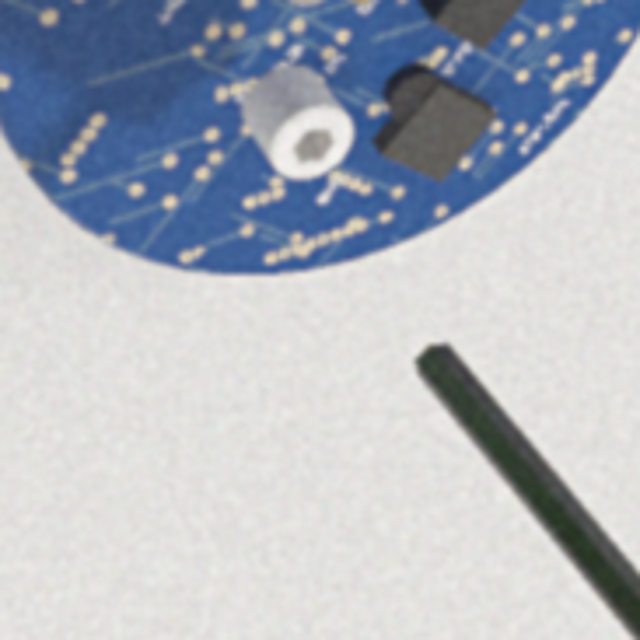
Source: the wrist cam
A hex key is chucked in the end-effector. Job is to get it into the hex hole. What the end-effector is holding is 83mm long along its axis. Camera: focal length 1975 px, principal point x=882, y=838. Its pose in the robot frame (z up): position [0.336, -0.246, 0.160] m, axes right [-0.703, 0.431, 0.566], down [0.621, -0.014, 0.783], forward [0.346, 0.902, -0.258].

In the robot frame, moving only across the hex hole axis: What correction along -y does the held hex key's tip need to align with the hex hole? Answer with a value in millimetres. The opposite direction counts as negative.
-8
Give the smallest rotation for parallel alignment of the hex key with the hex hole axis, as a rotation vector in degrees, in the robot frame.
[0, 4, 0]
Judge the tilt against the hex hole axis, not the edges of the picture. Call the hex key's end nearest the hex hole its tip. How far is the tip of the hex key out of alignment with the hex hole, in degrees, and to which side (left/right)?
4 degrees, left
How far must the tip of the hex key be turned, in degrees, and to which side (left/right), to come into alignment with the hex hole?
4 degrees, right
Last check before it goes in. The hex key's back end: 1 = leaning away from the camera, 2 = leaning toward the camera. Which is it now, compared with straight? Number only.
2
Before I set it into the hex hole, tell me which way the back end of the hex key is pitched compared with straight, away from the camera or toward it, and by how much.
Toward the camera by 2°
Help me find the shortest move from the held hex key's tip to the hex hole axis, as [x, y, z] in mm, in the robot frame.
[0.6, 7.9, 0.0]
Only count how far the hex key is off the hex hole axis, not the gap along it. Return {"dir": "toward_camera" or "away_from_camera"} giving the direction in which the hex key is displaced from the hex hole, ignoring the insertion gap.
{"dir": "toward_camera"}
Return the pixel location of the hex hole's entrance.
x=314, y=145
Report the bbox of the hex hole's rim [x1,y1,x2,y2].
[291, 126, 336, 164]
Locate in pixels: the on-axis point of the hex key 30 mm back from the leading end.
x=614, y=578
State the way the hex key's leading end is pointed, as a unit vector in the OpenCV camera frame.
[-0.61, -0.74, 0.28]
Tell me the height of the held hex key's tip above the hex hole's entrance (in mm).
33 mm
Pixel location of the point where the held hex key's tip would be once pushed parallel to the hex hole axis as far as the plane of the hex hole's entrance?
x=262, y=117
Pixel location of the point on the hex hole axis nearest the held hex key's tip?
x=478, y=377
